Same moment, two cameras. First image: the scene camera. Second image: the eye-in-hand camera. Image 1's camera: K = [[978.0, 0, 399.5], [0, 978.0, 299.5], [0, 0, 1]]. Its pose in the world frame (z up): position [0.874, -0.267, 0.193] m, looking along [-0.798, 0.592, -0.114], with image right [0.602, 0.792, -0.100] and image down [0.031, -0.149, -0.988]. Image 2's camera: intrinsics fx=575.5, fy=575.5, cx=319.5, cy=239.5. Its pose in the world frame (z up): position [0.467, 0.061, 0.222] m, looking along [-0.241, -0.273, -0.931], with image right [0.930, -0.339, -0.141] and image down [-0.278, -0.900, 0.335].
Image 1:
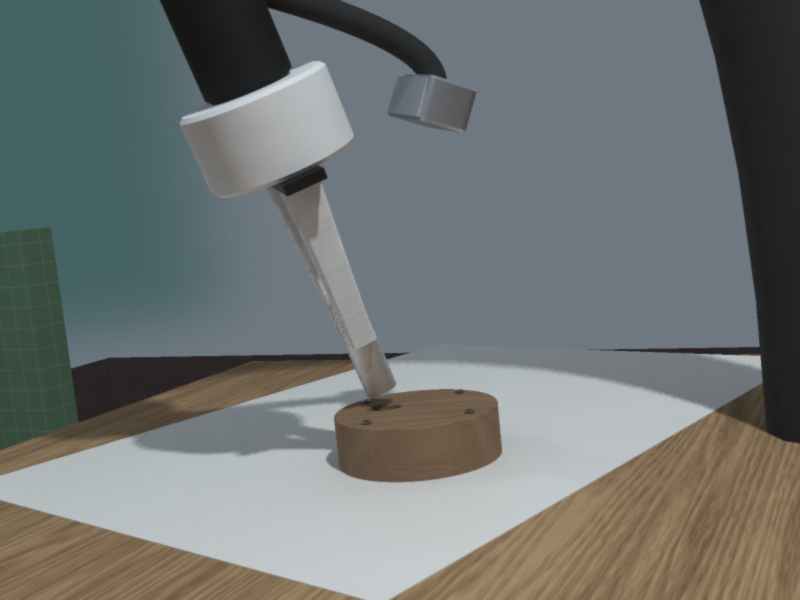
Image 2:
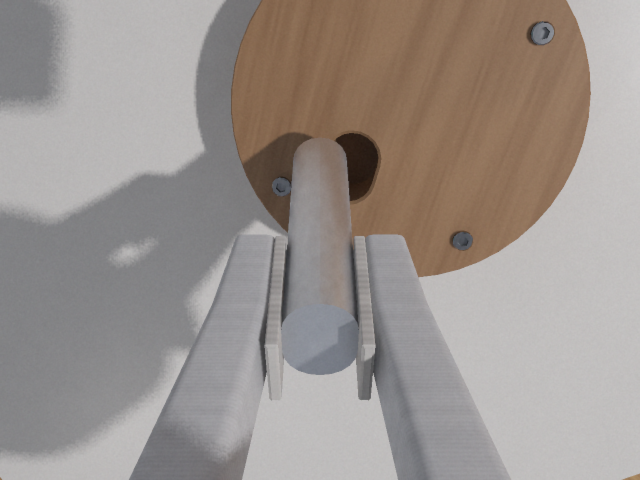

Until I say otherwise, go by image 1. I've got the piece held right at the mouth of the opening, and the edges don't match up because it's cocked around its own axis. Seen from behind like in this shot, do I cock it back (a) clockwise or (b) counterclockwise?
a
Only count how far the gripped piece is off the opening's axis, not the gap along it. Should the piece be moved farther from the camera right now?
No
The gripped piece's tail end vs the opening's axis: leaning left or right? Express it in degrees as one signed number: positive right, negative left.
-16
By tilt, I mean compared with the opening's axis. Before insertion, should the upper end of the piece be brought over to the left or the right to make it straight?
right
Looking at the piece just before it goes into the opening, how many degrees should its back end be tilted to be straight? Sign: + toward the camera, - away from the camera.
-13°
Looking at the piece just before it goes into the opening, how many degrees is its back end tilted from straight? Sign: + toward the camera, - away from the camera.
+13°
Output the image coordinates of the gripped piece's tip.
(381,389)
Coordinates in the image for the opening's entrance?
(384,407)
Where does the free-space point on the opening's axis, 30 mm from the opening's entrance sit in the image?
(378,353)
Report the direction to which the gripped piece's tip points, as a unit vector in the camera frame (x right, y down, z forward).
[0.36, 0.88, 0.32]
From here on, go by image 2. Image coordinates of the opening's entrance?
(349,168)
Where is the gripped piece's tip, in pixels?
(319,170)
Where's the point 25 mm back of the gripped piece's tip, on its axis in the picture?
(319,231)
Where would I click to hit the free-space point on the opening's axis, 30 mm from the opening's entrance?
(336,199)
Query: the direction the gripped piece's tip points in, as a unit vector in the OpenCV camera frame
[0.00, -0.62, 0.78]
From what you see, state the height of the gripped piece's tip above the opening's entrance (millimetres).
8.8
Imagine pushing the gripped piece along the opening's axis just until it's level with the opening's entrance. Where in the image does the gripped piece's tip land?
(324,162)
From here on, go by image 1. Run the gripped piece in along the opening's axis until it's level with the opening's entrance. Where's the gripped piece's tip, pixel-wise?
(383,404)
